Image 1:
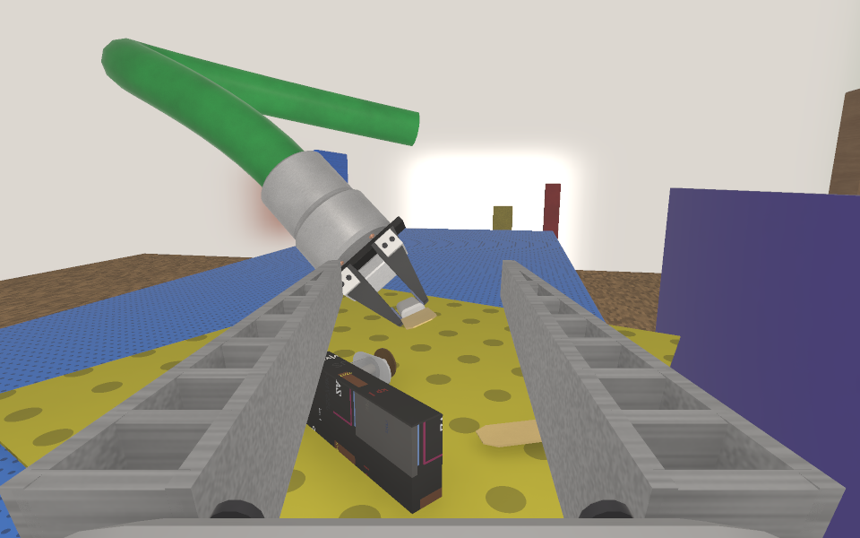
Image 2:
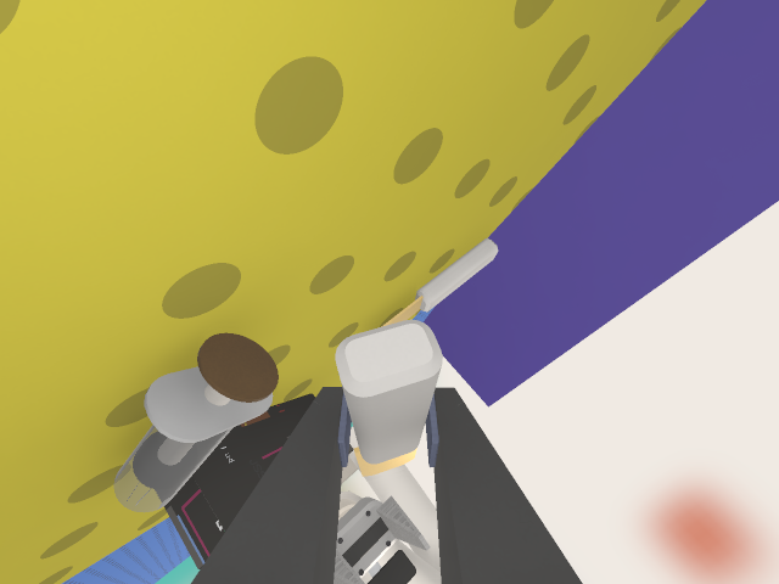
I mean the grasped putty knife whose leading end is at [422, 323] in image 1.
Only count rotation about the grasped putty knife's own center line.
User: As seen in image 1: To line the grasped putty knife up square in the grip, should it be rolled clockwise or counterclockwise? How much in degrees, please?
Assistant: Counterclockwise, 18°

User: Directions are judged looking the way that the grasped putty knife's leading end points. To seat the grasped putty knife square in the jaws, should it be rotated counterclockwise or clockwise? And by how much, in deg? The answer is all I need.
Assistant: Clockwise, 18°

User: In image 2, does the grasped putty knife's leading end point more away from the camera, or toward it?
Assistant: Away

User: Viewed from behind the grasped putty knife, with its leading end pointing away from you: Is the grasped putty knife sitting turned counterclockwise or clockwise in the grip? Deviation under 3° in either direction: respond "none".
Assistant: Counterclockwise

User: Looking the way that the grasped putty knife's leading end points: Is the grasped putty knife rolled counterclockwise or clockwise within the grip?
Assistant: Counterclockwise

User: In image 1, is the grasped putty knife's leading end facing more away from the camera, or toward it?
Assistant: Toward
